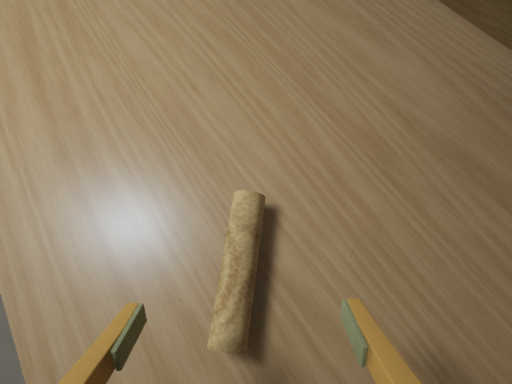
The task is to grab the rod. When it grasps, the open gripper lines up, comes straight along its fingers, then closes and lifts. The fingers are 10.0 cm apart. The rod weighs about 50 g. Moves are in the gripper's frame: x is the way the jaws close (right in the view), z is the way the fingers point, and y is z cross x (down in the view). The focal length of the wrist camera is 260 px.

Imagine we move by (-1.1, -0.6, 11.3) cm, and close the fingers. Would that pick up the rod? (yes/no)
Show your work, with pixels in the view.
Open fingertips: (182, 214) and (291, 211)
Their height above the table: 0.8 cm
Way in: clear.
The fingers overlap it by 3.3 cm from their tips.
Width at the pads: 3.0 cm
Once gripped, the pads press on it about 5° from head-on.
Weight: about 50 g
Center of mass: (239, 264)
The pads can hold that.
Answer: yes
